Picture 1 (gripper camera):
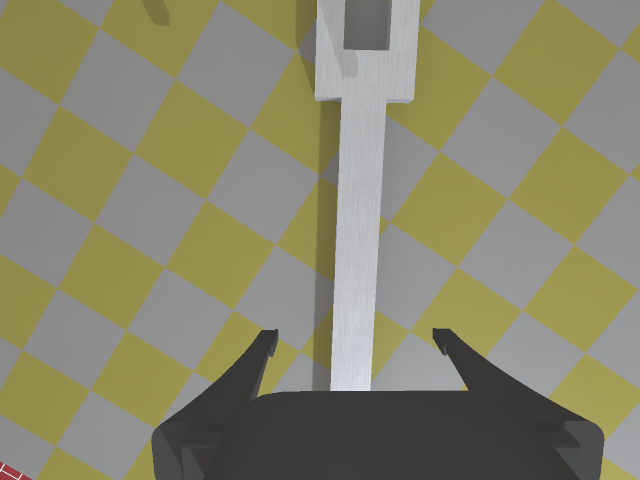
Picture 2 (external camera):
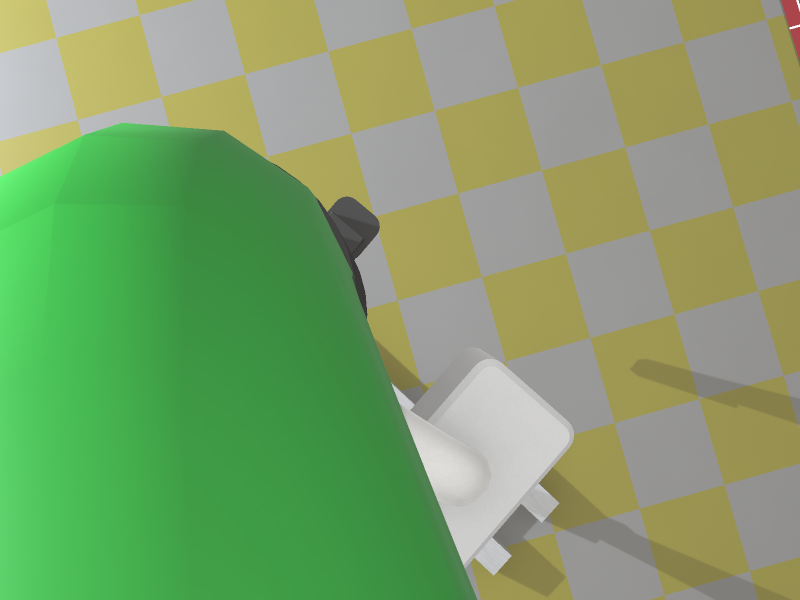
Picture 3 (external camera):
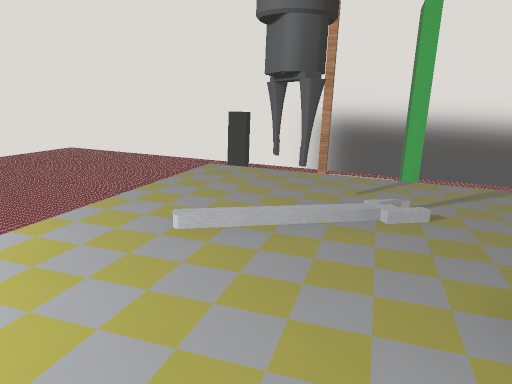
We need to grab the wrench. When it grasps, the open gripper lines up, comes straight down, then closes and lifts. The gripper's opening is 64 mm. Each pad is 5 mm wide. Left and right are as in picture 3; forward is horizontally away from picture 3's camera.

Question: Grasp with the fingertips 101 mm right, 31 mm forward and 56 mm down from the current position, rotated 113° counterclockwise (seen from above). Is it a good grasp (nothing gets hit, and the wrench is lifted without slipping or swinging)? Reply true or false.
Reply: false
